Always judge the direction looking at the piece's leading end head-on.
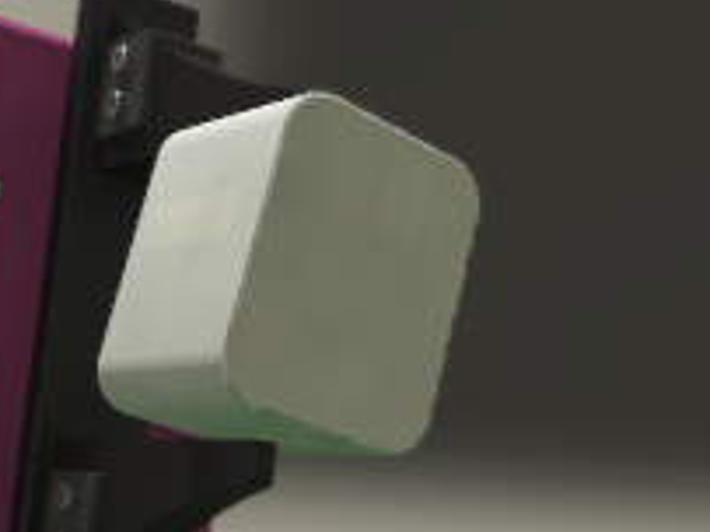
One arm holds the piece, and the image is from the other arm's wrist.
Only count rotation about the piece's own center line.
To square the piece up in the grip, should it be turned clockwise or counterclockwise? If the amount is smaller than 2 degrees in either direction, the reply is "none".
counterclockwise
